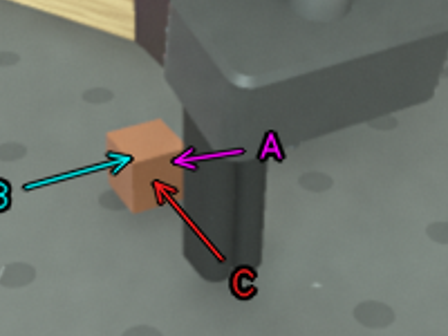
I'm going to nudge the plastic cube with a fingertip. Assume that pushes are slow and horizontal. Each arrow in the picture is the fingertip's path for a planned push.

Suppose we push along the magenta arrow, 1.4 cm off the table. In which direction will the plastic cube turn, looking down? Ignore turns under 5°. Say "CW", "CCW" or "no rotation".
CW
